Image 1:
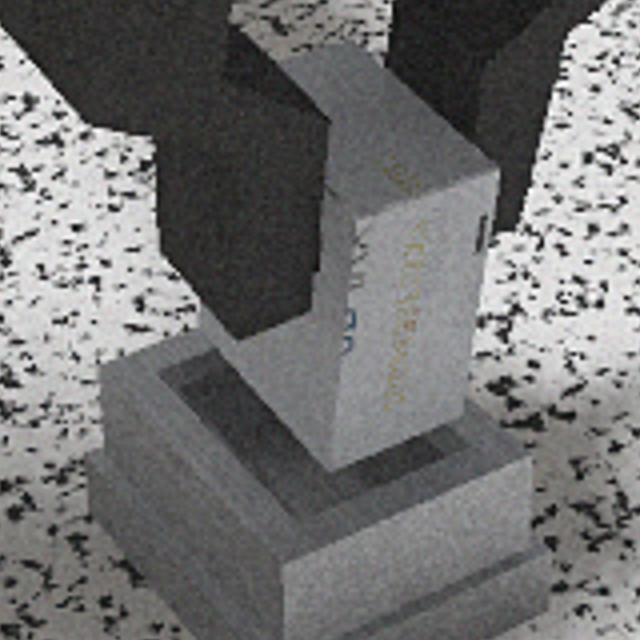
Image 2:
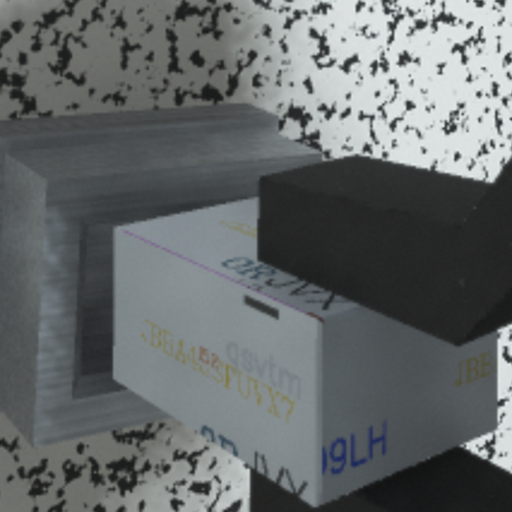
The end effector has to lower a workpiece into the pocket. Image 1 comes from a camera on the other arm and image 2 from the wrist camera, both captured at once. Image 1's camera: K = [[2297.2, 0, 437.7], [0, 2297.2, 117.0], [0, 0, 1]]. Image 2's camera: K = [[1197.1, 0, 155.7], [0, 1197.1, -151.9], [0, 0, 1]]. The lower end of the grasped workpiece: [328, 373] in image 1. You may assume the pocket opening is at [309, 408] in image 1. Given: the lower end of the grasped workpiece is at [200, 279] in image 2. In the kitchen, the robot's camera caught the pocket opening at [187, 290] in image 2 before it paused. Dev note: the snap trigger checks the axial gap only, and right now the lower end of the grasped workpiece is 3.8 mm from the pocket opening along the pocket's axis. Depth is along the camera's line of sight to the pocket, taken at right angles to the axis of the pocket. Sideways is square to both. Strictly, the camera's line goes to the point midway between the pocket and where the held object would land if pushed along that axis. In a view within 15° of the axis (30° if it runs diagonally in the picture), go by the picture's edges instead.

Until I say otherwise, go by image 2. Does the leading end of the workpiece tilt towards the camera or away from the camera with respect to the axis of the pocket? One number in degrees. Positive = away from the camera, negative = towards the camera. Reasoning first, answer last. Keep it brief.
If it were straight, the workpiece would be seen about 37° from end-on
It's seen about 42° from end-on
Its tail end leans 42 - 37 = 5° away from the camera, so its leading end points towards the camera
Final answer: -5
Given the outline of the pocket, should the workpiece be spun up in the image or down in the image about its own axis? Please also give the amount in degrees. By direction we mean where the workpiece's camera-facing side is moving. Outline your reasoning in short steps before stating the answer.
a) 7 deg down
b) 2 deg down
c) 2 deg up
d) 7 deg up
Across its leading end, its midline runs from [200, 347] to [201, 210]
Matched to the pocket, that would run from [198, 348] to [203, 210]
So it's rolled about 2° down in the image
Final answer: c
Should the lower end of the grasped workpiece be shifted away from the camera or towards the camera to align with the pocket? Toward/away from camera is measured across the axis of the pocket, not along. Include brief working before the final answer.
Image 2: leading end at [200, 279], pocket at [187, 290]
Image 1: leading end at [328, 373], pocket at [309, 408]
Let g be the gap along the axis, d the offset away from image 2's camera, and s the offset downward in image 2
s ≈ -2.2 mm
In image 2 it looks 0.7 mm out along the axis: 0.6 g + 0.8 d + 0.01 s = 0.7
In image 1 it looks 4.1 mm out along the axis: 0.79 g - 0.62 d + 0.04 s = 4.1
Solving: g = 3.8 mm, d = -1.9 mm
Final answer: Away
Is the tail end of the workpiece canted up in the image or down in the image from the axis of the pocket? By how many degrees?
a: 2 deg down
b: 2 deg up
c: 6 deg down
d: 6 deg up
d
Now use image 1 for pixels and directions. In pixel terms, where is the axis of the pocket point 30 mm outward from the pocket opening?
[304, 198]
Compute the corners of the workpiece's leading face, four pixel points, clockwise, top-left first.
[202, 330], [326, 284], [456, 417], [329, 471]
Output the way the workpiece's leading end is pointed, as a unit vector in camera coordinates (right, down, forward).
[-0.11, 0.81, 0.58]
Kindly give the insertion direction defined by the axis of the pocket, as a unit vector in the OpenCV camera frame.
[-0.01, 0.86, 0.51]
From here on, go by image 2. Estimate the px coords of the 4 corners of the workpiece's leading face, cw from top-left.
[115, 229], [279, 194], [278, 324], [114, 373]
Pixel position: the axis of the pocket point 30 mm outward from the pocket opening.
[321, 383]
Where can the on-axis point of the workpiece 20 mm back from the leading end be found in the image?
[304, 327]
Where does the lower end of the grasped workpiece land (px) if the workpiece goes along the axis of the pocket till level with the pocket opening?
[186, 269]
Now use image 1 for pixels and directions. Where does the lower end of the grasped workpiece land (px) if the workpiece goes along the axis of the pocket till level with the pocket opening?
[328, 398]
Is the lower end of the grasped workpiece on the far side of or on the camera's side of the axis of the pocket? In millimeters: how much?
1.8 mm to the far side
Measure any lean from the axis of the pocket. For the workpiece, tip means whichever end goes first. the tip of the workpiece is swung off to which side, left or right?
left
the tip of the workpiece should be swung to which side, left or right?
right
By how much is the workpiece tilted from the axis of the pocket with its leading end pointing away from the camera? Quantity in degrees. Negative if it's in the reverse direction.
5
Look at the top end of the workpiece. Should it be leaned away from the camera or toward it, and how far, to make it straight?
Away from the camera, 5 degrees
